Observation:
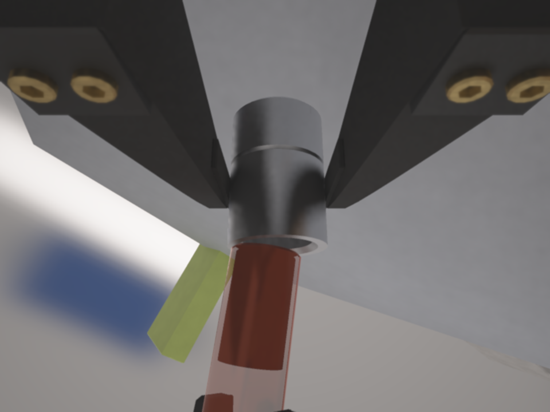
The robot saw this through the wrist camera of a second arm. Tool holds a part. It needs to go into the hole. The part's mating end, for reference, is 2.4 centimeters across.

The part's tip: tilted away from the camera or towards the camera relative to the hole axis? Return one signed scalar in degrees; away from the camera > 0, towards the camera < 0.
-1

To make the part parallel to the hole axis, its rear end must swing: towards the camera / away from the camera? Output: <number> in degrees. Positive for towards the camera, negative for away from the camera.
1

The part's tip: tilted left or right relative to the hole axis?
Right

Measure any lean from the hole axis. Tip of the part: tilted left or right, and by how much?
Right by 8°

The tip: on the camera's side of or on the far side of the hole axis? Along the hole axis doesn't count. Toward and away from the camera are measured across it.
Camera's side

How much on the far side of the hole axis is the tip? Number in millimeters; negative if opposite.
-4.3

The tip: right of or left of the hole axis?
Left

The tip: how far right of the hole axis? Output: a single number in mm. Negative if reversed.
-3.7
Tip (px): (266, 250)
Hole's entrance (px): (277, 247)
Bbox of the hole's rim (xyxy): [242, 238, 312, 254]
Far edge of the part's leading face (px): (267, 256)
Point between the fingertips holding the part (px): (245, 403)
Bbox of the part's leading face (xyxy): [235, 242, 297, 257]
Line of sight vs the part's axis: 79 deg
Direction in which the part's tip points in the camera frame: [0.14, -0.94, 0.31]
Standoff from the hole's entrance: 2.1 mm
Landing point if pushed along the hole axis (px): (266, 244)
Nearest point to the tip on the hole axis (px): (277, 253)
